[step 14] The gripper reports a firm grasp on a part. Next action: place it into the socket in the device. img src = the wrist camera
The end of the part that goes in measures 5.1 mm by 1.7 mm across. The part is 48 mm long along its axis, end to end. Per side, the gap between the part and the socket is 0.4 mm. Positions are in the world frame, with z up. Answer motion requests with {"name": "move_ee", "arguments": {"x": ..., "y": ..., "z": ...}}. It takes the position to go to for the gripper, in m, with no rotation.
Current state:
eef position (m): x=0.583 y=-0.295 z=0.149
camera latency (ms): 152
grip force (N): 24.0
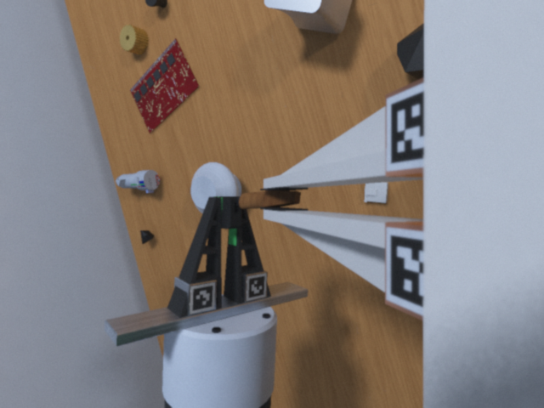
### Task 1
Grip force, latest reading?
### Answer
24.0 N

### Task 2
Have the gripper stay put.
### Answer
{"name": "move_ee", "arguments": {"x": 0.583, "y": -0.295, "z": 0.149}}
